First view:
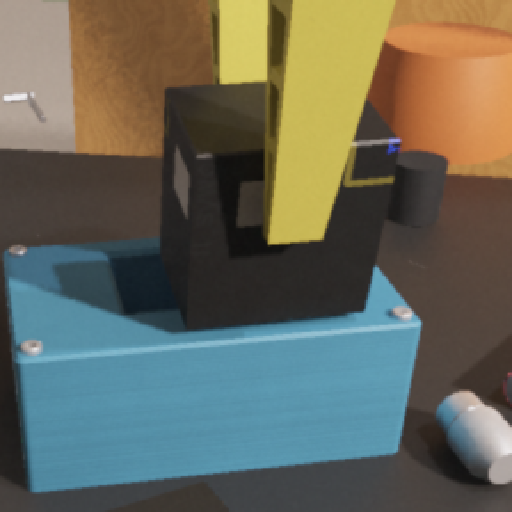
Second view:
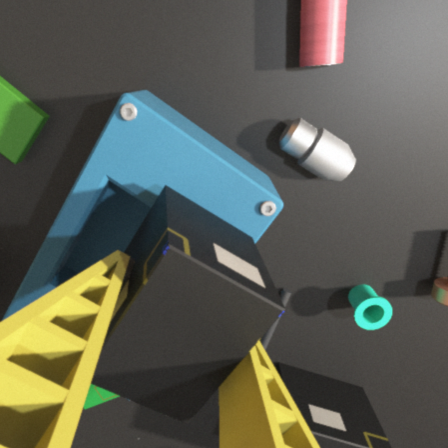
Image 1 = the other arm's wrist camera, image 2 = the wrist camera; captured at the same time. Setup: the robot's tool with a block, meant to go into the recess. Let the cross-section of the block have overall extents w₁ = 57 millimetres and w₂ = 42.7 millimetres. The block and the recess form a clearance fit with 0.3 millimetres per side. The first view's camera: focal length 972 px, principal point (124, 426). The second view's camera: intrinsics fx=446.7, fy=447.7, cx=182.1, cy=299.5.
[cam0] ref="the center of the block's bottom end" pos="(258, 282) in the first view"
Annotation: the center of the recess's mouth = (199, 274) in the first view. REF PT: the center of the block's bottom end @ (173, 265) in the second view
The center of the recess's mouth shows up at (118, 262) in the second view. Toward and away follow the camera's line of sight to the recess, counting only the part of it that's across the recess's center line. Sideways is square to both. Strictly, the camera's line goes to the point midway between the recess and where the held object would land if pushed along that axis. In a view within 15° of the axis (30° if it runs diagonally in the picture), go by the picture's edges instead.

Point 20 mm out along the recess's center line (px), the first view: (201, 219)
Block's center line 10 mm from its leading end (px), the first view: (261, 256)
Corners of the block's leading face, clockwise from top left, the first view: (161, 255), (321, 240), (361, 312), (187, 330)
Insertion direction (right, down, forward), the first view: [0.02, 0.81, 0.59]
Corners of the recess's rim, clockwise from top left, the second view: (107, 180), (194, 237), (128, 331), (48, 285)
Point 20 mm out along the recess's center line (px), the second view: (109, 280)
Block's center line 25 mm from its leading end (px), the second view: (175, 294)
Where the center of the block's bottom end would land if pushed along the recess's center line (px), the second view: (174, 260)
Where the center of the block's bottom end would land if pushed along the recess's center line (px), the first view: (257, 298)
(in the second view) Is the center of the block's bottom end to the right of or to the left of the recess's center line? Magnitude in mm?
23.0 mm right
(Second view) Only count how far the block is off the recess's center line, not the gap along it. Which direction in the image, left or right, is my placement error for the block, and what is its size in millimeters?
Right, 23.0 mm
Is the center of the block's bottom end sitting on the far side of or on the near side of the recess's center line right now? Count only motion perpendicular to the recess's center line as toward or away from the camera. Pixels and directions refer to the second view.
Near side
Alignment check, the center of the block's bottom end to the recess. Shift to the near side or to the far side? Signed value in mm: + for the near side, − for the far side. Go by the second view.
-10.1
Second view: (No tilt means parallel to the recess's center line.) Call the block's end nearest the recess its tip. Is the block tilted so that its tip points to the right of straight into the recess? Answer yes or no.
no
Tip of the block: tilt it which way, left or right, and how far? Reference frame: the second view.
7° to the right
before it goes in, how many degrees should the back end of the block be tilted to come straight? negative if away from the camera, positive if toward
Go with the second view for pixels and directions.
+2°
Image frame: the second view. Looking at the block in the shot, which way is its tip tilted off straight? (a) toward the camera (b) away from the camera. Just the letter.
a
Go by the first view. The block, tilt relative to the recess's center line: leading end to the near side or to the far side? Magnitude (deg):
7° to the far side
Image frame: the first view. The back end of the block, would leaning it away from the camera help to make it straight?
Yes
